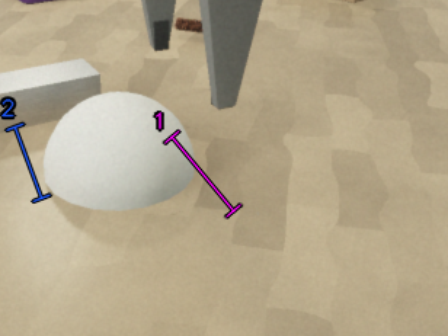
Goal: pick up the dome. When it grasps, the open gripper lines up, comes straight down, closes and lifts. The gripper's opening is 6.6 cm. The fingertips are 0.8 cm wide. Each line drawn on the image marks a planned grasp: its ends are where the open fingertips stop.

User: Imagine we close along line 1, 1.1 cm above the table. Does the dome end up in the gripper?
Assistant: No
